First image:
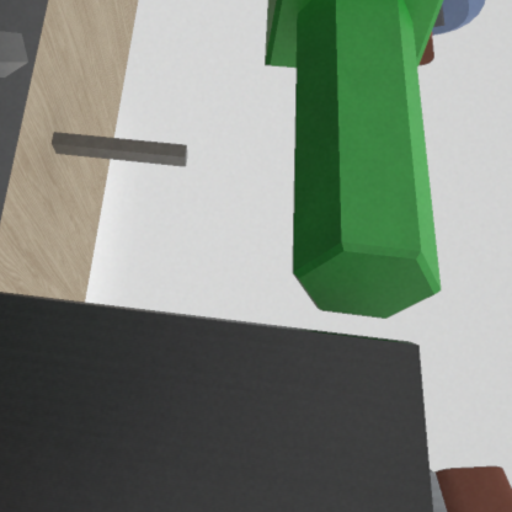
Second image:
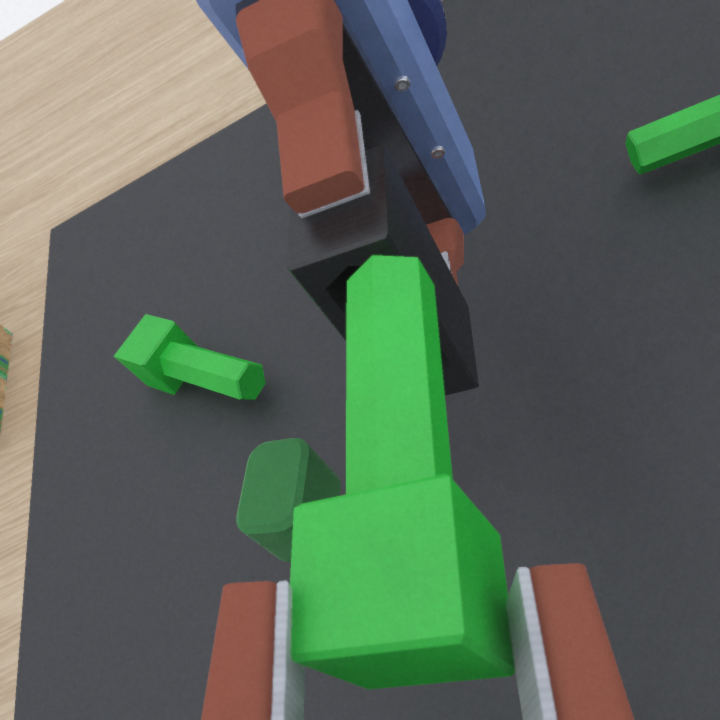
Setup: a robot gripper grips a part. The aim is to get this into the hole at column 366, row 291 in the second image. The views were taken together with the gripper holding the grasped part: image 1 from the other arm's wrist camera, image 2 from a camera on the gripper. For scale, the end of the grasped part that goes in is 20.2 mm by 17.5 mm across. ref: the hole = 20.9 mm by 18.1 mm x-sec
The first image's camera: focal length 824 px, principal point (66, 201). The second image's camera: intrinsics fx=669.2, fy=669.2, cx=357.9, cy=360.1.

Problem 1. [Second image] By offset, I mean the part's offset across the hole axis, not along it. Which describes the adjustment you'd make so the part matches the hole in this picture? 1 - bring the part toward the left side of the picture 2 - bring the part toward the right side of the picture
1
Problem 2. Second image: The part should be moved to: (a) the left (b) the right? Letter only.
a
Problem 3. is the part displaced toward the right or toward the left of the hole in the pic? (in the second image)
toward the right
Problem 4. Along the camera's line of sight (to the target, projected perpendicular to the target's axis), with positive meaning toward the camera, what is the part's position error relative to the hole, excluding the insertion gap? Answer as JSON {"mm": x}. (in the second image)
{"mm": 13}
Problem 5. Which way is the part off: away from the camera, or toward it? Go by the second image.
toward
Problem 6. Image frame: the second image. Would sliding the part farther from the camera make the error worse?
No
